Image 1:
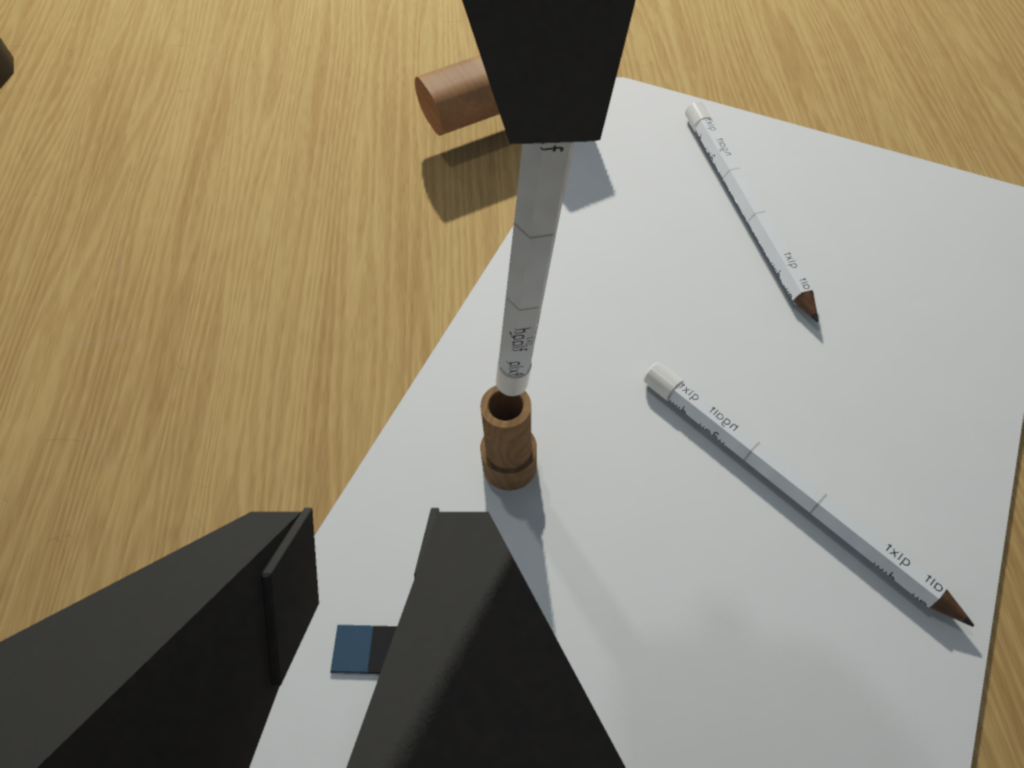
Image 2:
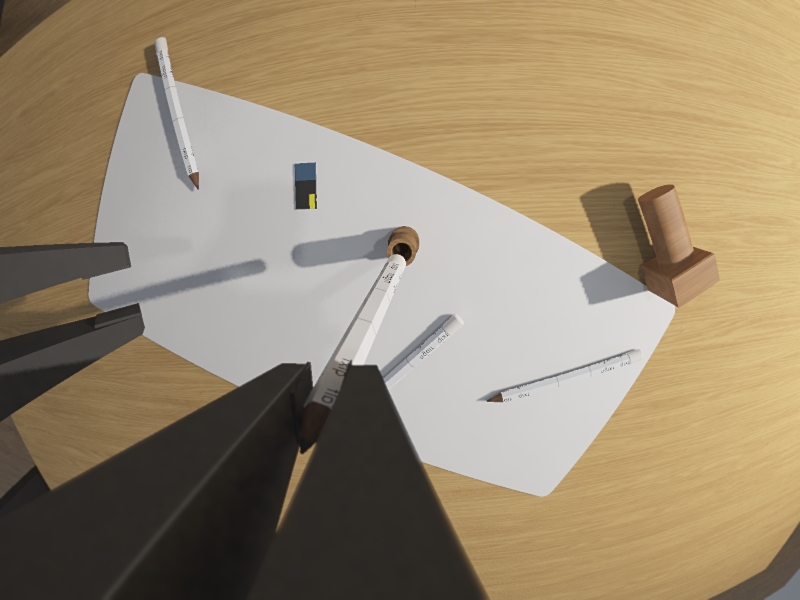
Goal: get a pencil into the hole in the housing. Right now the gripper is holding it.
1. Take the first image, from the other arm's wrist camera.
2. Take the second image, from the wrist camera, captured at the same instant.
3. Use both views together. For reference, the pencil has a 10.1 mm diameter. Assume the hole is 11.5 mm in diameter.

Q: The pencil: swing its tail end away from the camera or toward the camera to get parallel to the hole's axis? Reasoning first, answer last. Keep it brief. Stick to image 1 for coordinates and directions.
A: If it were straight, the pencil would be seen about 32° from end-on
It's seen about 26° from end-on
Its tail end leans 32 - 26 = 6° toward the camera, so its leading end points away from the camera
Answer: Away
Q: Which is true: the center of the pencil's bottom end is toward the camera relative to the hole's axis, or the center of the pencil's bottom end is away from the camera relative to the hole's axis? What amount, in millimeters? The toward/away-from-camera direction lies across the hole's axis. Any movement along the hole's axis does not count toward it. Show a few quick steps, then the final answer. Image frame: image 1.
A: Leading end at [511, 382], hole at [505, 405]
Gap along the axis ≈ 17.2 mm
Pushed straight in, it lands at [513, 409]
Its miss has a component of 5.2 px toward the camera
Scale that way ≈ 2.64 px/mm
Offset = 5.2 / 2.64 = 2.0 mm
Answer: Toward, 2.0 mm
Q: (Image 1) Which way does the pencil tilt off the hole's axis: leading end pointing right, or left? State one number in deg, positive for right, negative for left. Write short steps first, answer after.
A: Leading end at [511, 382]
50 mm back along its center line: [525, 294]
If it were straight, that would be at [506, 278]
The difference has a component of 17.6 px right
At about 4.0 px/mm, that's 17.6 / 4.0 = 4.4 mm
Its tail end leans asin(4.4 / 50) = 5° that way, so its leading end points left
Answer: -5
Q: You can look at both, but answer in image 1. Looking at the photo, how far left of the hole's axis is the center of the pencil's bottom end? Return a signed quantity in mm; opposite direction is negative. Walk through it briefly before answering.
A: Leading end at [511, 382], hole at [505, 405]
Gap along the axis ≈ 17.2 mm
Pushed straight in, it lands at [513, 409]
Its miss has a component of 7.0 px right
Scale that way ≈ 3.04 px/mm
Offset = 7.0 / 3.04 = 2.3 mm
Answer: -2.3
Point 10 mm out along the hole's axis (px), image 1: [504, 389]
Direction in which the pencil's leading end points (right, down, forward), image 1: [-0.07, 0.43, 0.90]
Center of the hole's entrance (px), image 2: [401, 252]
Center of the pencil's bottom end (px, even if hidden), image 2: [396, 262]
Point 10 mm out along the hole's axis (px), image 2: [400, 255]
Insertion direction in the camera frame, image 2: [0.05, -0.30, 0.95]
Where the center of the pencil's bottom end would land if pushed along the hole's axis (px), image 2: [398, 256]
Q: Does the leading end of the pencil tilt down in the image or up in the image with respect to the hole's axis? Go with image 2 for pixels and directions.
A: Up
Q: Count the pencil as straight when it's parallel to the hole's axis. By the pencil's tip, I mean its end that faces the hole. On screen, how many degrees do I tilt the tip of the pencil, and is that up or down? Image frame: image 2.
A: 6°, down
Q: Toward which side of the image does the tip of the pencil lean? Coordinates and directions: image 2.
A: Right
